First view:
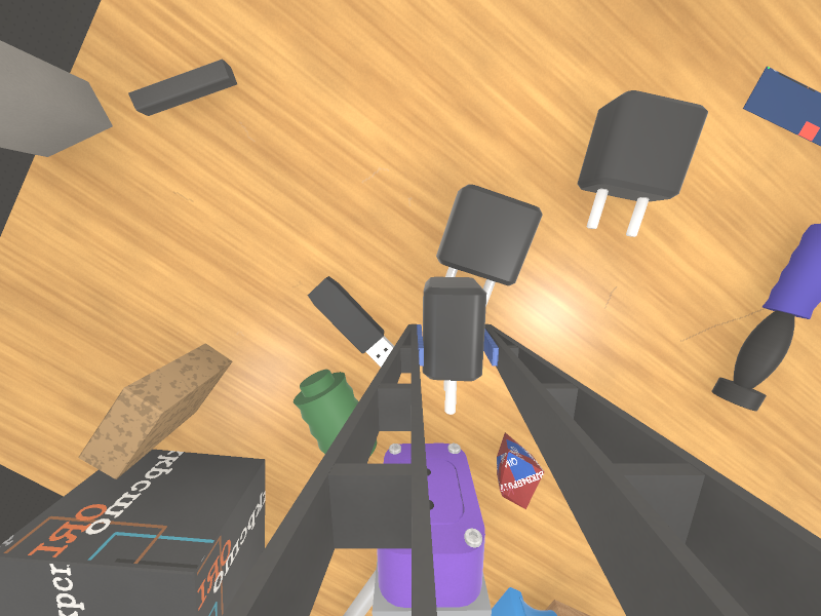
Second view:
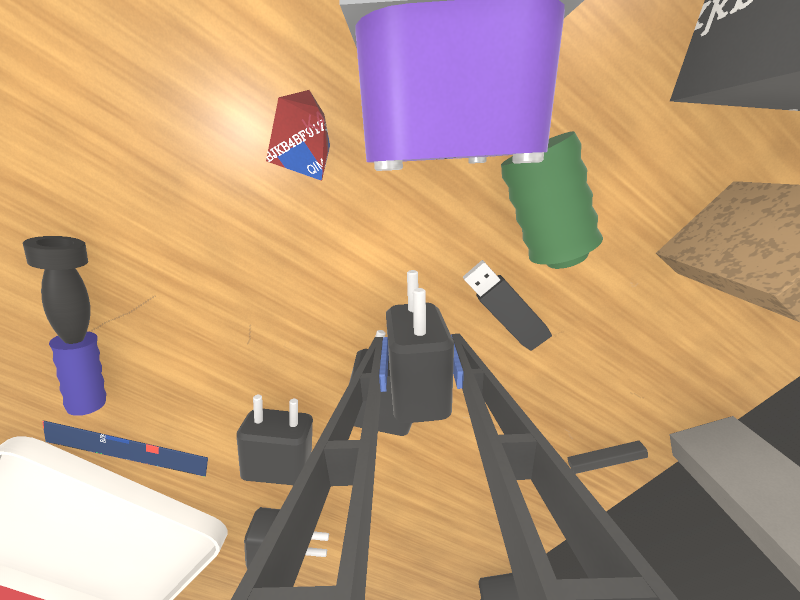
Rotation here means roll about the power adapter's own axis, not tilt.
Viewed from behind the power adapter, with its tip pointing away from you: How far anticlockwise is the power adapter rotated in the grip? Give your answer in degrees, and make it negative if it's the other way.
-5

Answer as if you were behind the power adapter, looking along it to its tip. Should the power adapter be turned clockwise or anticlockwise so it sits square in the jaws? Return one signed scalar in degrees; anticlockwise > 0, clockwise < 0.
+5

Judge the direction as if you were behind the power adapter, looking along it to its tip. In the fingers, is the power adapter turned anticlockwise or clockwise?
clockwise
